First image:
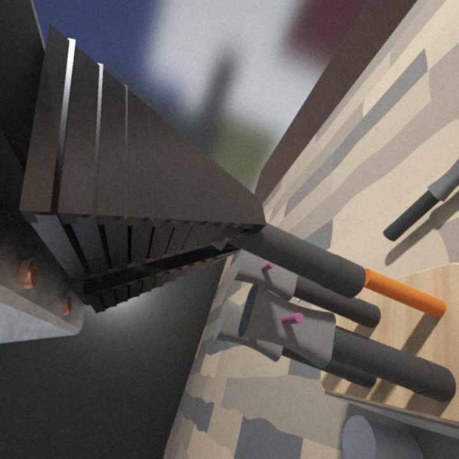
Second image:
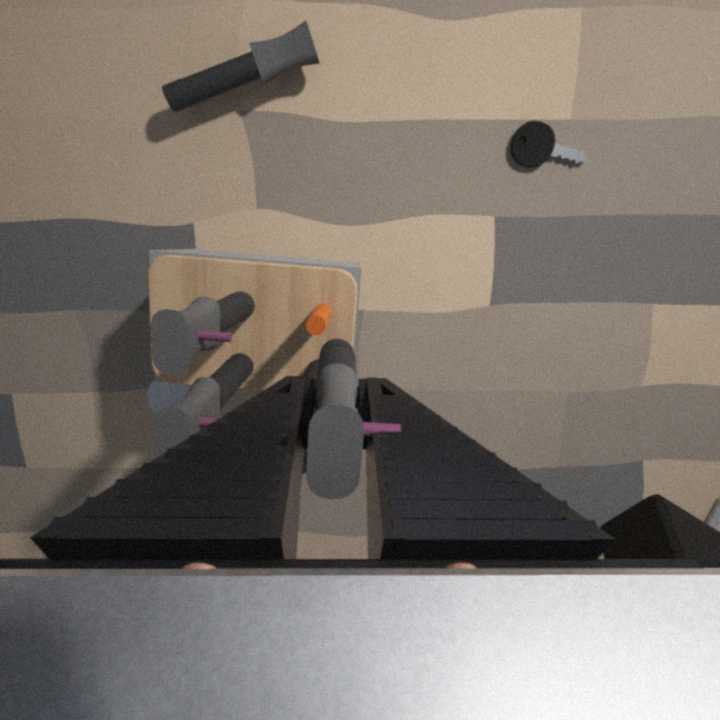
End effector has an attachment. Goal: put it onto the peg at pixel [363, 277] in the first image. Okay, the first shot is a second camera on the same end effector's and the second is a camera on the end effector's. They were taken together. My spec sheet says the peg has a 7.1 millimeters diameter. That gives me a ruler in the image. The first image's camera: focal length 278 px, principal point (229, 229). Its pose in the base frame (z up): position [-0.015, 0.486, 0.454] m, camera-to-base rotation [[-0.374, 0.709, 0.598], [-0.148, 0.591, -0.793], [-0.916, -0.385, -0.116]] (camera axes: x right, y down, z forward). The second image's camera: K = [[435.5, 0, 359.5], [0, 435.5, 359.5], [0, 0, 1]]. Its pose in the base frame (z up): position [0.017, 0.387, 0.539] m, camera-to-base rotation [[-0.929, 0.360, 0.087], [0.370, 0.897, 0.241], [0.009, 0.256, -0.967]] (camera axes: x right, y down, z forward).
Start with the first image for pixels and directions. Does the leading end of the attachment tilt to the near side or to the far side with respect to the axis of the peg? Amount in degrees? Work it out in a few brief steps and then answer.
If it were straight, the attachment would be seen about 57° from end-on
It's seen about 56° from end-on
Its rear end leans 57 - 56 = 1° to the near side, so its leading end points to the far side
So: far side, 1°
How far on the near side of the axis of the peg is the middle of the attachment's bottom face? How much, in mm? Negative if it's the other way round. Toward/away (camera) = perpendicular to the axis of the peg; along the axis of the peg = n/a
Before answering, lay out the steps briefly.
Leading end at (353, 281), peg at (363, 277)
Gap along the axis ≈ 9.8 mm
Pushed straight on, it lands at (379, 292)
Its miss has a component of 20.3 px to the near side
Scale that way ≈ 1.87 px/mm
Offset = 20.3 / 1.87 = 10.9 mm
So: 10.9
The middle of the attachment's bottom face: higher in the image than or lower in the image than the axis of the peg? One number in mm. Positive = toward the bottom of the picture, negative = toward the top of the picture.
2.9
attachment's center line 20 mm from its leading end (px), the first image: (301, 257)
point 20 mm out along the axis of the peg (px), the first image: (316, 256)
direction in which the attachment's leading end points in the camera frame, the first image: [0.90, 0.41, 0.14]
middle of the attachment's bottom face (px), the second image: (337, 355)
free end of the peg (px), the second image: (316, 325)
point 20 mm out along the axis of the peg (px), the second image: (310, 337)
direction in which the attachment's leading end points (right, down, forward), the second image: [-0.05, -0.24, 0.97]
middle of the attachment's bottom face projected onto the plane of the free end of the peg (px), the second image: (338, 348)
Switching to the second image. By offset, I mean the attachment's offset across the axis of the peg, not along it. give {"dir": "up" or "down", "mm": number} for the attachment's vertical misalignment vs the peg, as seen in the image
{"dir": "down", "mm": 8.2}
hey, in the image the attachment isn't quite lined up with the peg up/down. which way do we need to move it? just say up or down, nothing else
up
